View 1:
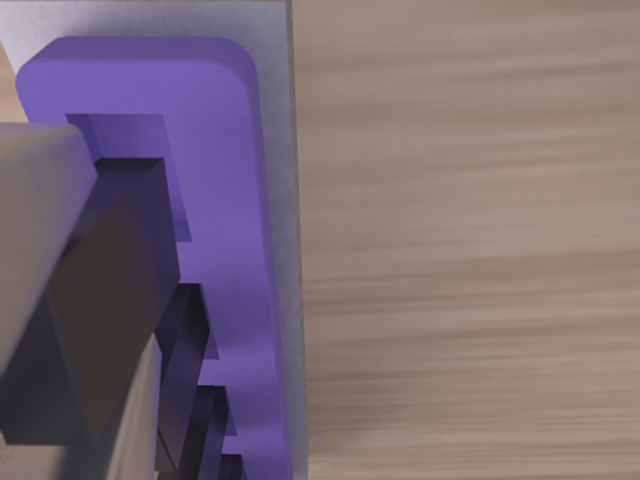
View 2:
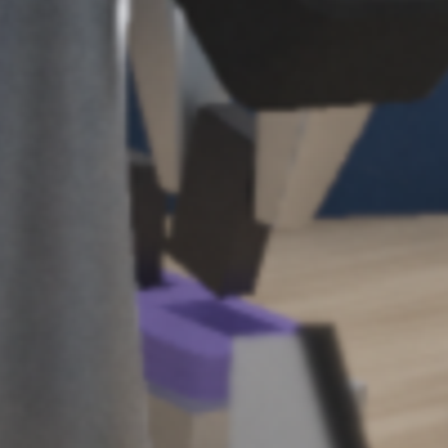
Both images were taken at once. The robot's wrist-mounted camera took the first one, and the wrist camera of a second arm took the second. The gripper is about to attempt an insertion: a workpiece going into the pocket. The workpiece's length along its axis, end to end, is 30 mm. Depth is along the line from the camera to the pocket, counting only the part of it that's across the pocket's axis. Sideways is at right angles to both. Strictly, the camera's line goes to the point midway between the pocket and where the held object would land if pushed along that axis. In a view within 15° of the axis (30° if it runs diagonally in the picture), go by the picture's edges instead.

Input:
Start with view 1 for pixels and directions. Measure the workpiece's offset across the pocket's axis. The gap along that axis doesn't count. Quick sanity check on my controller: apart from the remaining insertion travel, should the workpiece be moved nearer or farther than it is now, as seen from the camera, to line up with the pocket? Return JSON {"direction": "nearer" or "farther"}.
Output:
{"direction": "farther"}
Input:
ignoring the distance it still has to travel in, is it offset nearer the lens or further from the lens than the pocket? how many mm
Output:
nearer the lens, 2 mm
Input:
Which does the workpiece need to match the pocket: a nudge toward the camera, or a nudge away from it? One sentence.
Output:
It needs a nudge away from the camera.
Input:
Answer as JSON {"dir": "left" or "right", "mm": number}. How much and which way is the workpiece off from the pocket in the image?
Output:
{"dir": "right", "mm": 3}
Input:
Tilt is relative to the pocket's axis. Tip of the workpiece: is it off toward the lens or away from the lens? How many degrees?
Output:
Away from the lens, 13°
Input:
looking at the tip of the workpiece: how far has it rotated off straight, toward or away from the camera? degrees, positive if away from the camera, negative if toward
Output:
+13°
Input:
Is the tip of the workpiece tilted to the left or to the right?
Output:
The tip is tilted to the right.
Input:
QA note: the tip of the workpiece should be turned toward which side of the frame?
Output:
Left
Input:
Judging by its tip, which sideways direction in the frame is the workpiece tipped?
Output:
Right
